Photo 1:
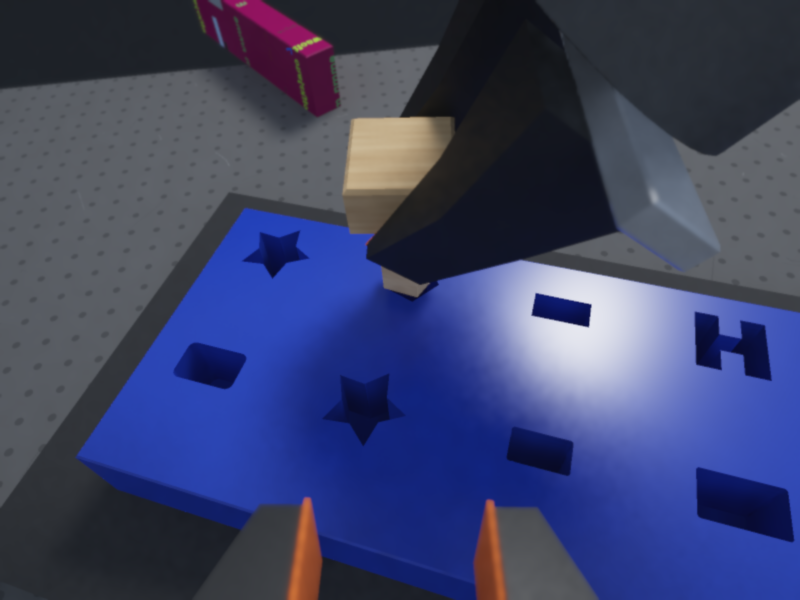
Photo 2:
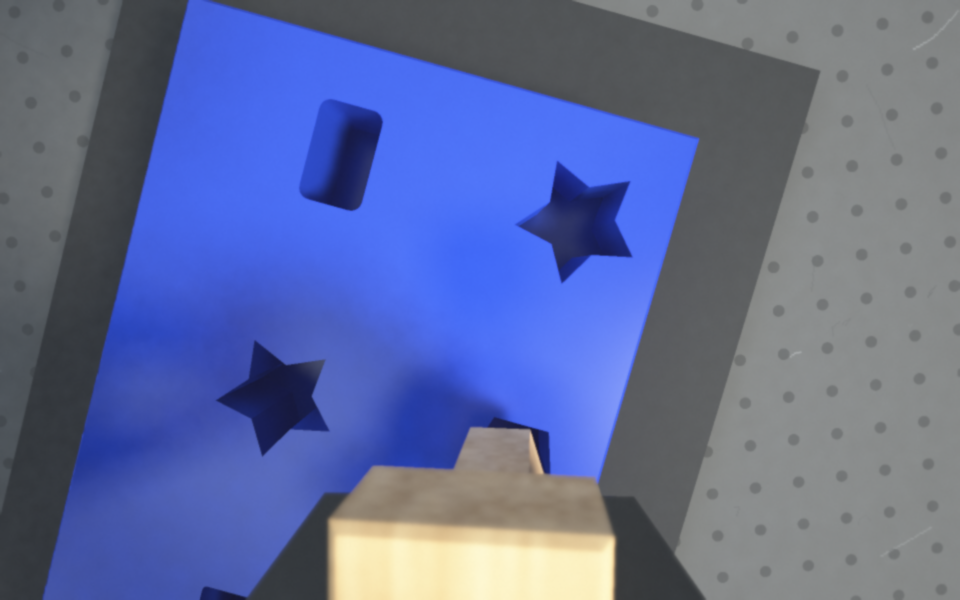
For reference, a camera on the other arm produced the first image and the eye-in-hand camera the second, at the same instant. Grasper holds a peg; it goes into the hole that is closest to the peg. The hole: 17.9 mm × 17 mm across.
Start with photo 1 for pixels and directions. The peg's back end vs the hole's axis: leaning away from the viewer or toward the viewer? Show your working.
If it were straight, the peg would be seen about 41° from end-on
It's seen about 35° from end-on
Its back end leans 41 - 35 = 6° toward the viewer, so its tip points away from the viewer
Final answer: toward
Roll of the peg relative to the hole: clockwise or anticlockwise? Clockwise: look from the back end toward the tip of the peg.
anticlockwise
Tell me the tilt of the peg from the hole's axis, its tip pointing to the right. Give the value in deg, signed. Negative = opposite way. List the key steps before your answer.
Tip at (408, 273)
50 mm back along its center line: (400, 152)
If it were straight, that would be at (402, 139)
The difference has a component of 2.2 px to the left
At about 4.16 px/mm, that's 2.2 / 4.16 = 0.5 mm
Its back end leans asin(0.5 / 50) = 1° that way, so its tip points to the right
Final answer: 1
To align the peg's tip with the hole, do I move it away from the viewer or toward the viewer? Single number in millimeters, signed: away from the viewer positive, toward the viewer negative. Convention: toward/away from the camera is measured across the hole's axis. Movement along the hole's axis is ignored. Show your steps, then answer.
Photo 1: tip at (408, 273), hole at (411, 279)
Photo 2: tip at (499, 468), hole at (511, 461)
Let g be the gap along the axis, d the offset away from photo 1's camera, and s the offset to the right in photo 1
s ≈ -0.8 mm
In photo 1 it looks 1.8 mm out along the axis: 0.64 g + 0.77 d = 1.8
In photo 2 it looks -2.3 mm across the axis (right is positive): 0.99 d - 0.11 s = -2.3
Solving: g = 5.7 mm, d = -2.4 mm
Final answer: 2.4
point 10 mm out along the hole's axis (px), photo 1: (410, 258)
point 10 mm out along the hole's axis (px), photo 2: (514, 482)
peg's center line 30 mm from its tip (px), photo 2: (484, 554)
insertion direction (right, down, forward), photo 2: [0.00, -0.05, 1.00]
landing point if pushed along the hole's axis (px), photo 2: (498, 457)
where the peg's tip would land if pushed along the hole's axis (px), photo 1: (408, 284)
